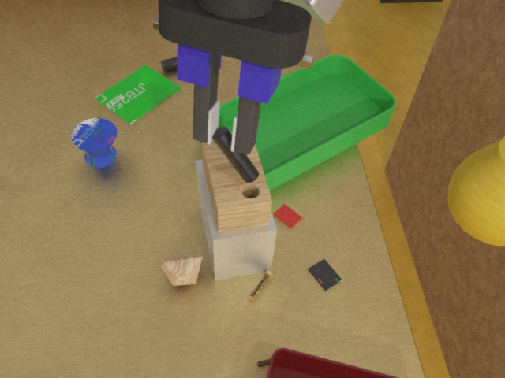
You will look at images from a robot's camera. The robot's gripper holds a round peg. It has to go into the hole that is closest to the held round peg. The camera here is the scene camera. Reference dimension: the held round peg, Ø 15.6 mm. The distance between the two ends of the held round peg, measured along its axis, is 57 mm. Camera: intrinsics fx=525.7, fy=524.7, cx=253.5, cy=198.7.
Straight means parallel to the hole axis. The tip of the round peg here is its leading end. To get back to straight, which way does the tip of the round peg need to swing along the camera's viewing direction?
Away from the camera
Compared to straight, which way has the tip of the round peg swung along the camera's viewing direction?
Toward the camera
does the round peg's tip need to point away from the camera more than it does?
yes
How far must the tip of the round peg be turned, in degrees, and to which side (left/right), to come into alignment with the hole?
31 degrees, left
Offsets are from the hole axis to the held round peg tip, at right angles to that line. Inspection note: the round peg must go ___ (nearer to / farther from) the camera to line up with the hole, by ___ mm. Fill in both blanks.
Nearer to, 4.1 mm
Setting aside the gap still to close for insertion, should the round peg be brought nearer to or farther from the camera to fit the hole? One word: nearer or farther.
nearer
